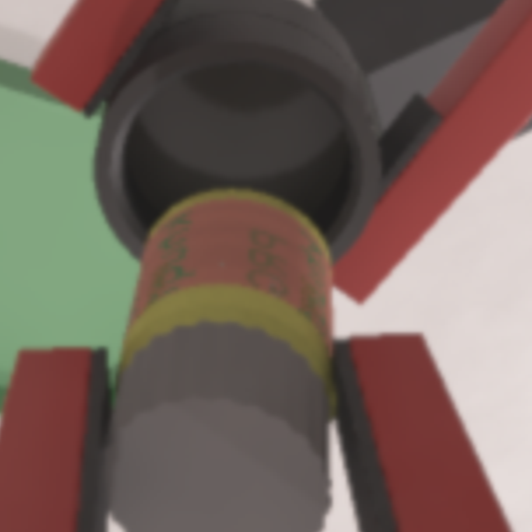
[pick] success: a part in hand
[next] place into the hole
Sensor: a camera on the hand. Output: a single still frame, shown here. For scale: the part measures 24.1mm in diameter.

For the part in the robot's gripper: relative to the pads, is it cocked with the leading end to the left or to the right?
right
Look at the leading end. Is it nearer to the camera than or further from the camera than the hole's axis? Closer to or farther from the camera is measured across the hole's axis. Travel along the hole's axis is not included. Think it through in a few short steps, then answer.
Leading end at (237,263), hole at (235,174)
Gap along the axis ≈ 9.6 mm
Pushed straight in, it lands at (236,225)
Its miss has a component of 50.6 px further from the camera
Scale that way ≈ 6.51 px/mm
Offset = 50.6 / 6.51 = 7.8 mm
=> further
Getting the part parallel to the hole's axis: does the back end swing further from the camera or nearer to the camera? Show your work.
Leading end at (237,263)
30 mm back along its center line: (221,422)
If it were straight, that would be at (239,416)
The difference has a component of 7.0 px further from the camera
At about 7.74 px/mm, that's 7.0 / 7.74 = 0.9 mm
Its back end leans asin(0.9 / 30) = 2° that way, so its leading end points nearer to the camera
=> nearer
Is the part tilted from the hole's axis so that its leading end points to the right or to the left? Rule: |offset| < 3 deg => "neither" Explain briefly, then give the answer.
Leading end at (237,263)
30 mm back along its center line: (221,422)
If it were straight, that would be at (239,416)
The difference has a component of 18.4 px to the left
At about 9.49 px/mm, that's 18.4 / 9.49 = 1.9 mm
Its back end leans asin(1.9 / 30) = 4° that way, so its leading end points to the right
=> right
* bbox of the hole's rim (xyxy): [119, 67, 353, 275]
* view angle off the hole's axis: 28 deg
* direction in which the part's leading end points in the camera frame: [0.14, -0.38, 0.91]
